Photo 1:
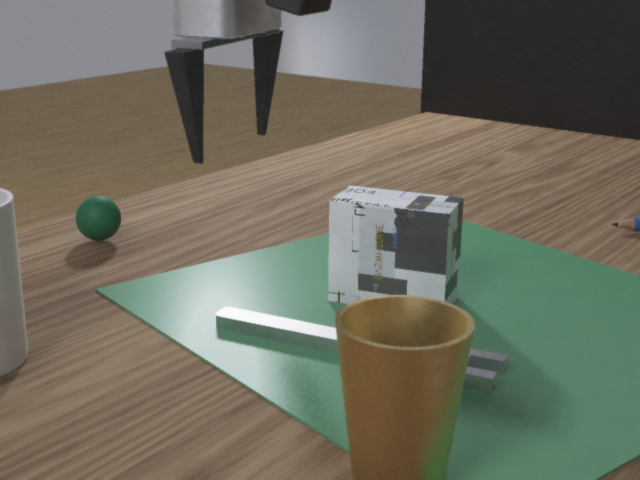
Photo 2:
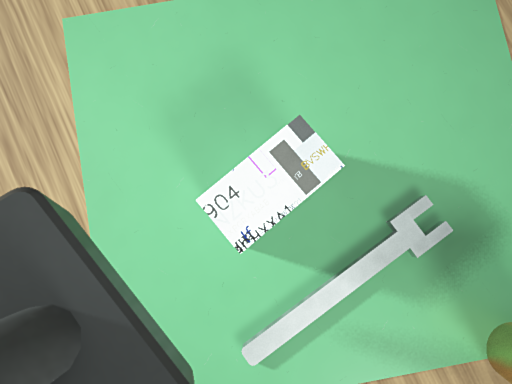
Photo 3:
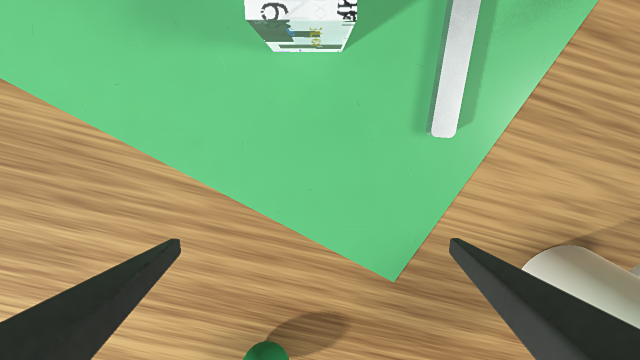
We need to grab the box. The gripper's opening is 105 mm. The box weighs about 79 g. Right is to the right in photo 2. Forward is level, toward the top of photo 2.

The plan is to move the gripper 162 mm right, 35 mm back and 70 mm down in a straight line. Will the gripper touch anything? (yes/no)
no
